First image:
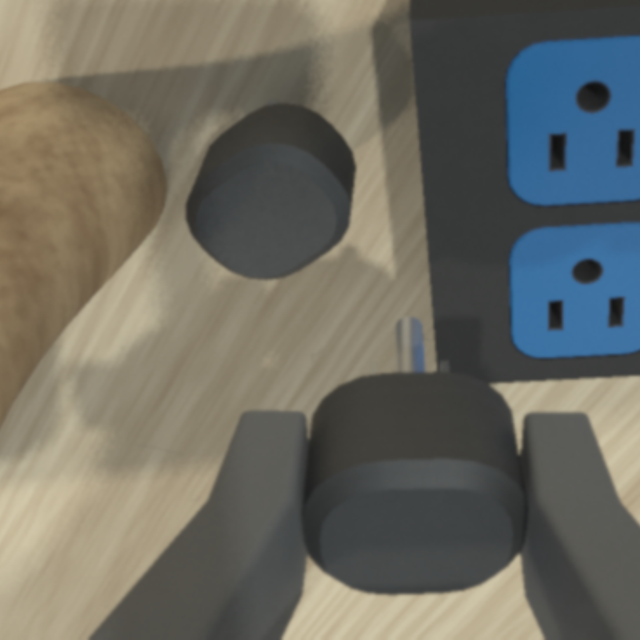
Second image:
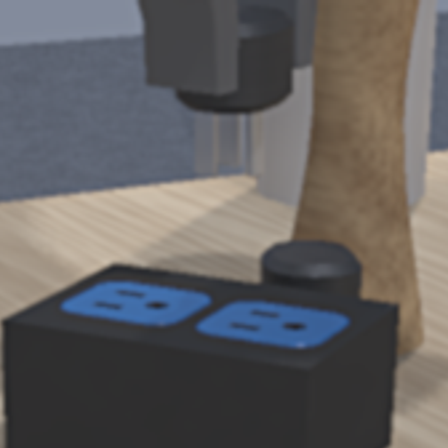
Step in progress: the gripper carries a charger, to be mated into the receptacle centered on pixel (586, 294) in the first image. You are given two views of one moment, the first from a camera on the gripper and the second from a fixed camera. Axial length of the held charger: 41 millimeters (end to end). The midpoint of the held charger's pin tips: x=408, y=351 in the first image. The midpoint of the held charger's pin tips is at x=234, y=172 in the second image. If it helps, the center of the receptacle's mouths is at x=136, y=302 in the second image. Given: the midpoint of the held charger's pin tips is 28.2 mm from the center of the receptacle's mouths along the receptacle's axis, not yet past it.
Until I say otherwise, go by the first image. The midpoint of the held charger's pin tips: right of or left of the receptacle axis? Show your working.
Tip at x=408, y=351, receptacle at x=586, y=294
Gap along the axis ≈ 28.2 mm
Pushed straight in, it lands at x=410, y=260
Its miss has a component of 171.1 px left
Scale that way ≈ 4.88 px/mm
Offset = 171.1 / 4.88 = 35.1 mm
Final answer: Left
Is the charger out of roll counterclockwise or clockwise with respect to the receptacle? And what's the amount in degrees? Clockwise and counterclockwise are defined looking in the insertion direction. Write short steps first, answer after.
Across its tip, its midline runs from x=368, y=352 to x=448, y=350
Matched to the receptacle, that would run from x=368, y=354 to x=448, y=348
So it's rolled about 4° clockwise
Final answer: 4 degrees clockwise
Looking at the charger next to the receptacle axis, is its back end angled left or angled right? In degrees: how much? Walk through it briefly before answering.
Tip at x=408, y=351
30 mm back along its center line: x=414, y=481
If it were straight, that would be at x=406, y=481
The difference has a component of 7.4 px right
At about 6.61 px/mm, that's 7.4 / 6.61 = 1.1 mm
Its back end leans asin(1.1 / 30) = 2° that way, so its tip points left
Final answer: 2 degrees right
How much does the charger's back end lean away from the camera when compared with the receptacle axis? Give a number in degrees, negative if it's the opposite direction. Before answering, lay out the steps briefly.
Tip at x=408, y=351
30 mm back along its center line: x=414, y=481
If it were straight, that would be at x=406, y=481
The difference has a component of 1.5 px farther from the camera
At about 4.67 px/mm, that's 1.5 / 4.67 = 0.3 mm
Its back end leans asin(0.3 / 30) = 1° that way, so its tip points closer to the camera
Final answer: 1
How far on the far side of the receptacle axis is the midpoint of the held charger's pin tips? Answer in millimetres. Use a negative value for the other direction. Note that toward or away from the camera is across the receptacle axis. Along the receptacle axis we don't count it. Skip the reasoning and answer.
-13.7
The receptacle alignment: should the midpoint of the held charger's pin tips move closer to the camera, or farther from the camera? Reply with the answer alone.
Farther
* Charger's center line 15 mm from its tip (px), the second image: x=234, y=116
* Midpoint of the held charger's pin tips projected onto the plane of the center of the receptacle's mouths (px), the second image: x=232, y=275
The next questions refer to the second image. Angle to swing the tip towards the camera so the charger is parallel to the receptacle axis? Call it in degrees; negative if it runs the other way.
2
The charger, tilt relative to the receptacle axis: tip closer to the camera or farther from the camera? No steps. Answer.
Farther
